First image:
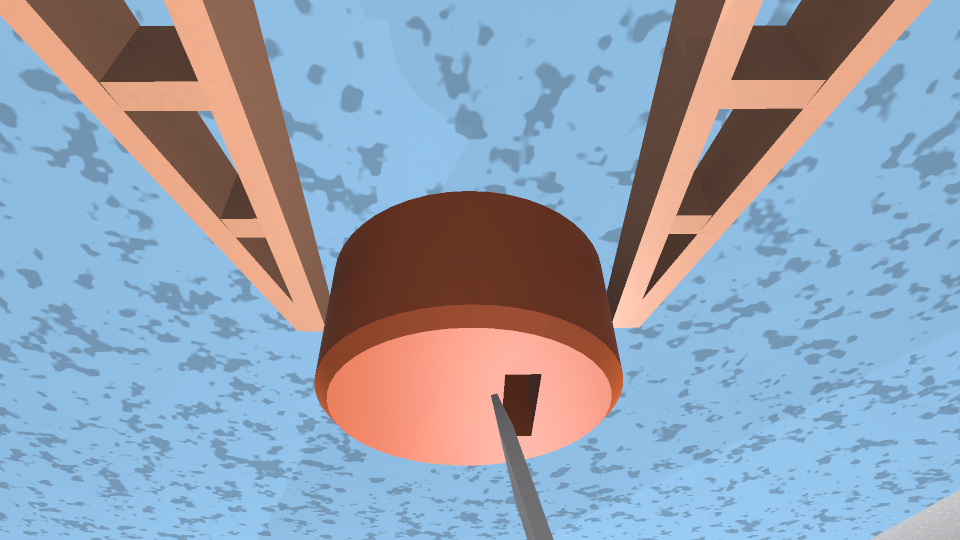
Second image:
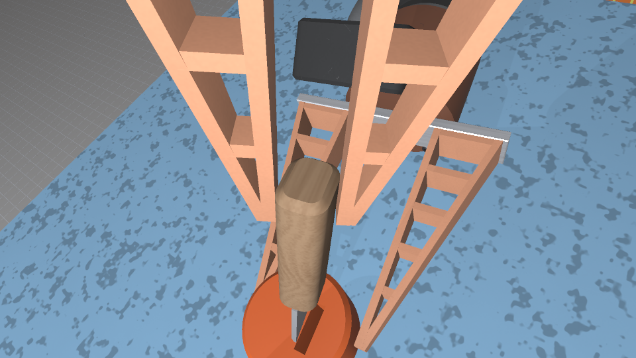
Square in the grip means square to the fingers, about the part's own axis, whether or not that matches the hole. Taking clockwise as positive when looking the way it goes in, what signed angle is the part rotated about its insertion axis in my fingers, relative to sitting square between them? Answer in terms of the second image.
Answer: 17°
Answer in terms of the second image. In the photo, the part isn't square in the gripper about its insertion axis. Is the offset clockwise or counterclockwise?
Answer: Clockwise
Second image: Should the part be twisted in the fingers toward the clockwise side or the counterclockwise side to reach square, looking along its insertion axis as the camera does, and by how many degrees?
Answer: the counterclockwise side, 17 degrees
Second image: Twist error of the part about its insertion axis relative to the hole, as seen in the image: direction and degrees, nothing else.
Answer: counterclockwise 8°
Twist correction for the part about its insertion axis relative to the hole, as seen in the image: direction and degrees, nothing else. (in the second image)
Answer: clockwise 8°
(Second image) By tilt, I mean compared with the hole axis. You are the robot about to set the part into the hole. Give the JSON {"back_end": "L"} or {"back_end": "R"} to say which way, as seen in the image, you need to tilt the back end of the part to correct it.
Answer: {"back_end": "L"}
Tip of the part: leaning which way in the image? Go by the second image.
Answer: Left
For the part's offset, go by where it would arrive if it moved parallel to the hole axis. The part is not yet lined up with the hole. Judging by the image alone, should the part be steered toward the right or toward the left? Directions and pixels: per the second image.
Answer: Toward the right
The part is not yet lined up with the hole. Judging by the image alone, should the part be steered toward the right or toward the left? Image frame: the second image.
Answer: Toward the right
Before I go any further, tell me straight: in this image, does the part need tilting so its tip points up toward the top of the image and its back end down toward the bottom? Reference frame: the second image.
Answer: Yes
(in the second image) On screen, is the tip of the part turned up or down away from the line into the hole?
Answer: down
